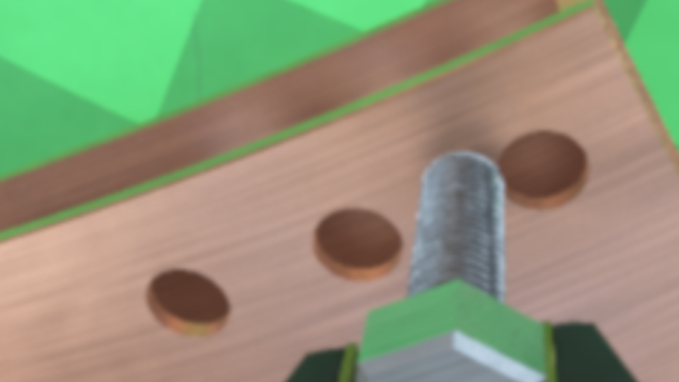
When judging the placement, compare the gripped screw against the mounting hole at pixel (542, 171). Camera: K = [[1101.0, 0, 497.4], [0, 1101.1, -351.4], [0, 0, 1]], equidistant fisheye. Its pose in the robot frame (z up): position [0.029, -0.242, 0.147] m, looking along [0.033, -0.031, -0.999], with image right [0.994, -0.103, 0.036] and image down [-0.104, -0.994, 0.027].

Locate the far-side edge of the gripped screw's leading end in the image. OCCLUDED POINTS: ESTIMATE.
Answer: [466, 218]

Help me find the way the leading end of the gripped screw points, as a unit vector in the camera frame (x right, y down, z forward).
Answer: [0.00, 0.00, 1.00]

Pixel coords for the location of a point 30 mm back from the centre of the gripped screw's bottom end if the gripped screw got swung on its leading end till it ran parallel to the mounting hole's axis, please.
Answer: [465, 331]

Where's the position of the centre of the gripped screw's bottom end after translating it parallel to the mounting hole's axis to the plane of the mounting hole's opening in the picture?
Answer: [463, 183]

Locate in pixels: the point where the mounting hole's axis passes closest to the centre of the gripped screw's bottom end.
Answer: [543, 172]

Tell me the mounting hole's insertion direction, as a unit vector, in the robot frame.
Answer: [0.00, 0.00, -1.00]

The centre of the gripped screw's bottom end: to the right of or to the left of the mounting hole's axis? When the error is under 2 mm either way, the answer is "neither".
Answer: Left

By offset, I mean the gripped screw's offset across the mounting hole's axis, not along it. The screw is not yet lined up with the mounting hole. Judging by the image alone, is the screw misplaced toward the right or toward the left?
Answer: Toward the left

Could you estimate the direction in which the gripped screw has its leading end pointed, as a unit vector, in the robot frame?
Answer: [0.03, -0.03, -1.00]

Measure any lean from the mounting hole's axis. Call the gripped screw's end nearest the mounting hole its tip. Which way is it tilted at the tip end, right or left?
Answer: right

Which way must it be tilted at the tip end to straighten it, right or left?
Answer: left

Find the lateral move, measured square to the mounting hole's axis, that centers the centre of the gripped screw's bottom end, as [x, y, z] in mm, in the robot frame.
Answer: [9.6, 0.6, 0.0]

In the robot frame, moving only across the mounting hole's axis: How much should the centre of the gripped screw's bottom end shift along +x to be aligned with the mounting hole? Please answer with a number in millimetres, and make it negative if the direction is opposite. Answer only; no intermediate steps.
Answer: +10

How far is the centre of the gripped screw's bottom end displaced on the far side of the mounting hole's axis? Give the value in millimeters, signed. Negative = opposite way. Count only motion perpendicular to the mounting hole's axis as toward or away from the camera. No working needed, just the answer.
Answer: +1

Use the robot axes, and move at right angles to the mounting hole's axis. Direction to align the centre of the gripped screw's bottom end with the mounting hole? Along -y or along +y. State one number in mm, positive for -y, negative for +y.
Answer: -1

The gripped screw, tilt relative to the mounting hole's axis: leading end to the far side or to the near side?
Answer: Far side

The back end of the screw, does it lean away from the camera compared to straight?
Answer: No
